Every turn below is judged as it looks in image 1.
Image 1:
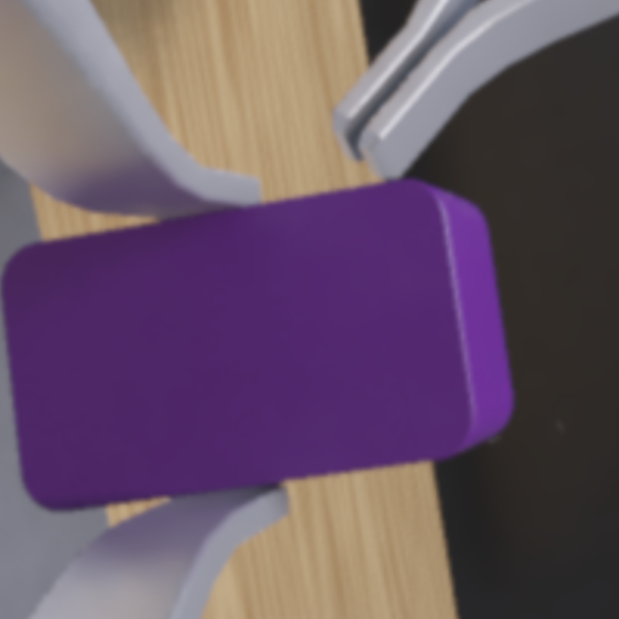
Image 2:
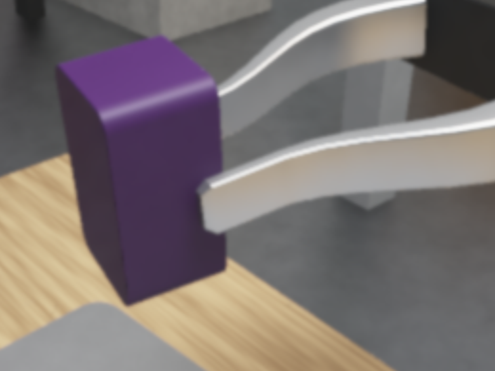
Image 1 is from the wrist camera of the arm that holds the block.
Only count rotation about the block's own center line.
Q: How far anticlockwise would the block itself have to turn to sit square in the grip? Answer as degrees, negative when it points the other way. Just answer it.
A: -3

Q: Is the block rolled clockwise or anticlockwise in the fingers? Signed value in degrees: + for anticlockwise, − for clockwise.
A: 3
